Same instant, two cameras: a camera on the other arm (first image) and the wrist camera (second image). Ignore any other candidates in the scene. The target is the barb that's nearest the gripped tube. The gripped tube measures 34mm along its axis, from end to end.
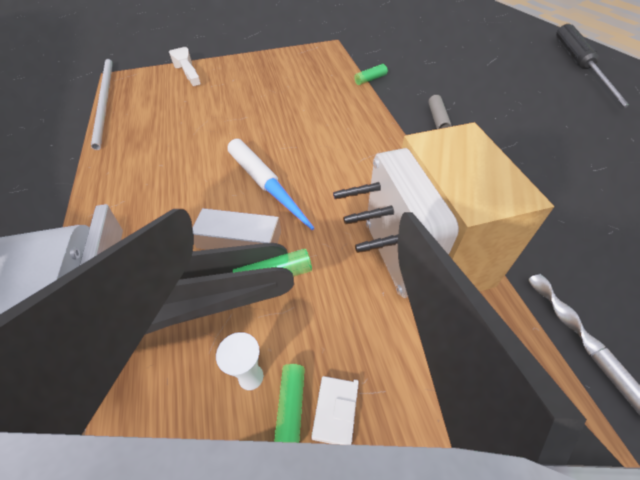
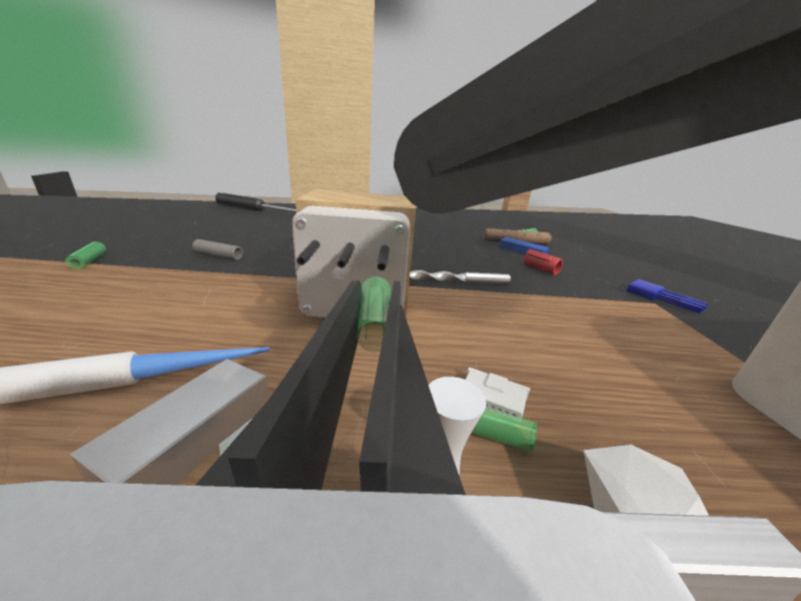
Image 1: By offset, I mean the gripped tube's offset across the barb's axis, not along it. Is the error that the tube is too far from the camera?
Yes

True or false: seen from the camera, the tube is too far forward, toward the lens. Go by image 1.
False

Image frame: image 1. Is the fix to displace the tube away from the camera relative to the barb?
No

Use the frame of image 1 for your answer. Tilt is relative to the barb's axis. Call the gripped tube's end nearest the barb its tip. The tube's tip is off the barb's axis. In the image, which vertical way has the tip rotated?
Up
